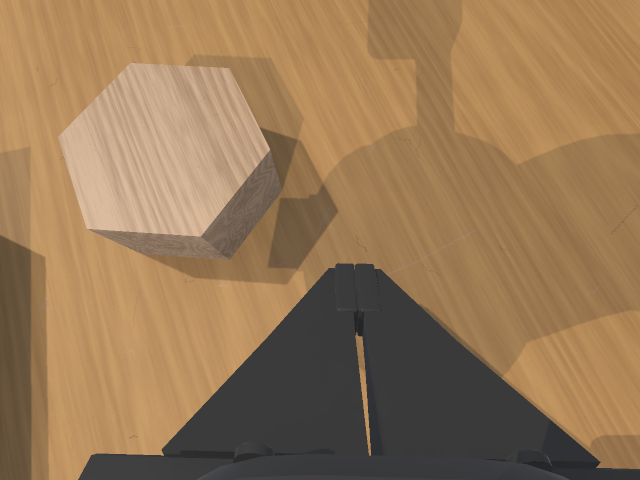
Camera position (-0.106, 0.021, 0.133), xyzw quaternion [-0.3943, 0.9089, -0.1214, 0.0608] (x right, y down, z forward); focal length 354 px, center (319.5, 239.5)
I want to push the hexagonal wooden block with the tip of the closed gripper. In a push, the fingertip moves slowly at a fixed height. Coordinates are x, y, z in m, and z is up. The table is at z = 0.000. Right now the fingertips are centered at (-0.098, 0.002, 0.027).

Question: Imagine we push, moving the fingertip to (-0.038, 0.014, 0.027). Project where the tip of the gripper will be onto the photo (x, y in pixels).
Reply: (202, 170)

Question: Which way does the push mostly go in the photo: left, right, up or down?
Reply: left

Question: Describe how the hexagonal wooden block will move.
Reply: It slides along with almost no turn.

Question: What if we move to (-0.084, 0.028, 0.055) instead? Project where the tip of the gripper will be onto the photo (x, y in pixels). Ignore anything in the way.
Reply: (235, 286)

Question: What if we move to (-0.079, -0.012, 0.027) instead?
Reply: (345, 203)

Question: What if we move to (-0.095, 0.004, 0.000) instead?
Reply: (338, 285)

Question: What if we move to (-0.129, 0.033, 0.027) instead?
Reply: (351, 433)

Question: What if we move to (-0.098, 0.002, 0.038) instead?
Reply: (357, 268)

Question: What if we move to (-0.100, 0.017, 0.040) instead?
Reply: (321, 311)

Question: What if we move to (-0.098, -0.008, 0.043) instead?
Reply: (386, 239)
